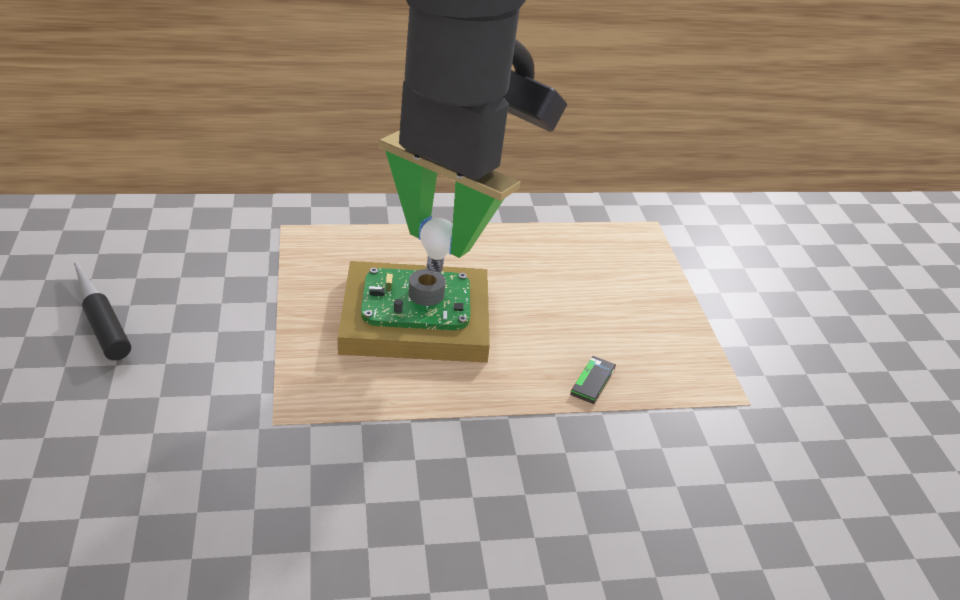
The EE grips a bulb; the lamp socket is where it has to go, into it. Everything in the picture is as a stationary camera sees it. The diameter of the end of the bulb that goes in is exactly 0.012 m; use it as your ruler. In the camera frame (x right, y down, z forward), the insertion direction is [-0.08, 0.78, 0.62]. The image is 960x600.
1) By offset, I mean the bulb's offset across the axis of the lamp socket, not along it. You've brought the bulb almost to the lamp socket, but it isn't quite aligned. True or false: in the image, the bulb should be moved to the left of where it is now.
True

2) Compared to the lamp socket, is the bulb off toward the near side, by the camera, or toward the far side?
Toward the far side, 3 mm.

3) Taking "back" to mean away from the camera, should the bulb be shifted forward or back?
forward

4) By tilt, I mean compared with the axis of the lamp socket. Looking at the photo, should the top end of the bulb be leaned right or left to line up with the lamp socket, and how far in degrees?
Left, 3°
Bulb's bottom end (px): (434, 268)
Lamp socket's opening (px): (427, 279)
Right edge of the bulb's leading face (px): (442, 269)
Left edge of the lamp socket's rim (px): (417, 279)
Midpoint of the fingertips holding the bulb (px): (439, 243)
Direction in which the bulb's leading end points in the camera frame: [-0.14, 0.80, 0.59]
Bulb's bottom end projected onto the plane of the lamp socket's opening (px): (433, 277)
